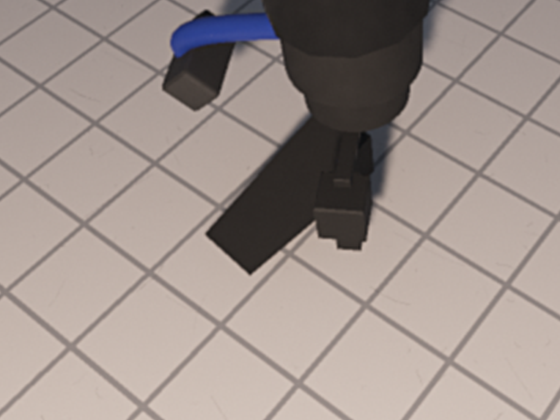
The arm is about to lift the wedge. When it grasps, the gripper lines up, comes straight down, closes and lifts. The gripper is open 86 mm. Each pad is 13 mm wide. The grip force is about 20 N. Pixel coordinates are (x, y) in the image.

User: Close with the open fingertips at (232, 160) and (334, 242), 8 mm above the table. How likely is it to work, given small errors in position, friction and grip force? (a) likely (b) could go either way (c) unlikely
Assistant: a
